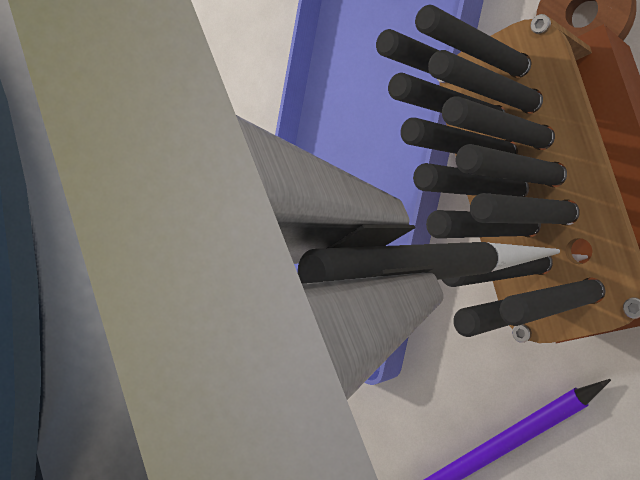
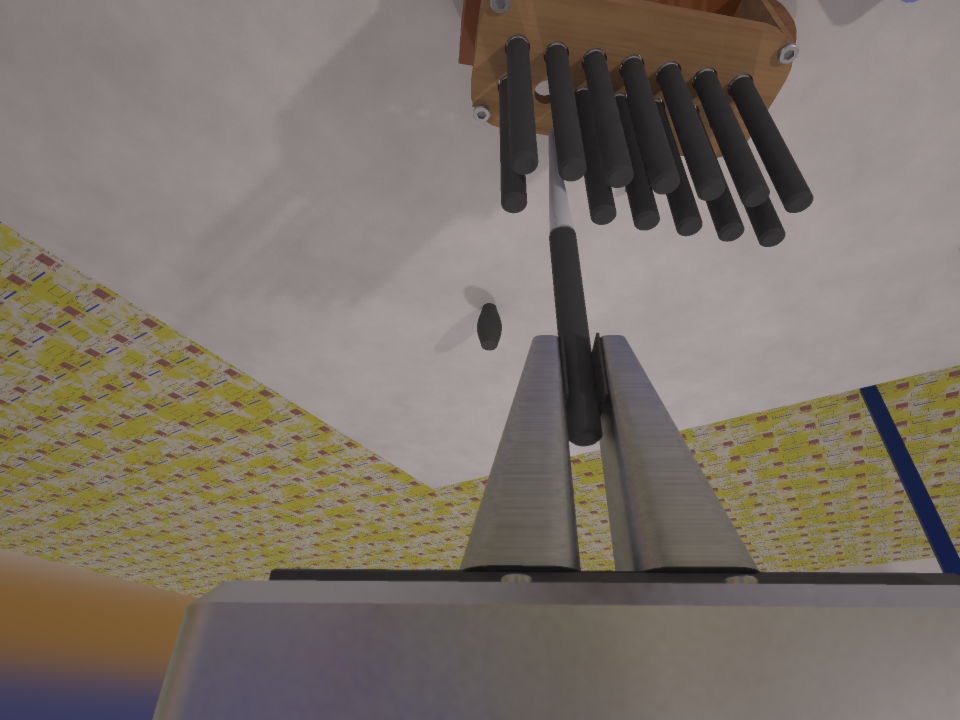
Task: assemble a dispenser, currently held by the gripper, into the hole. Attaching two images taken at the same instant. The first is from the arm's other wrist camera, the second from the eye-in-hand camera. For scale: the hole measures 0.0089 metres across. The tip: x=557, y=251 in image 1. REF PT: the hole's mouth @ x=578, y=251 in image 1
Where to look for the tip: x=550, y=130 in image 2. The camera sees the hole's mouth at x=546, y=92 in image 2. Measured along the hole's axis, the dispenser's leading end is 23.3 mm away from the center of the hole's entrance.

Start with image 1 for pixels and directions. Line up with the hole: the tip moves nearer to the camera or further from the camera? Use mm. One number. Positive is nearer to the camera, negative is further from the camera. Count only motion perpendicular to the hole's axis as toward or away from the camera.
-0.8
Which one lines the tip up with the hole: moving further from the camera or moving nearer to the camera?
further
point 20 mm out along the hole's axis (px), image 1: x=558, y=253
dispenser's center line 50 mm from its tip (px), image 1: x=490, y=257
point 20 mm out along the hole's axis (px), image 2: x=549, y=122
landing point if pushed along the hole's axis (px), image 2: x=546, y=94
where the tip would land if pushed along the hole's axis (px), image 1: x=581, y=249
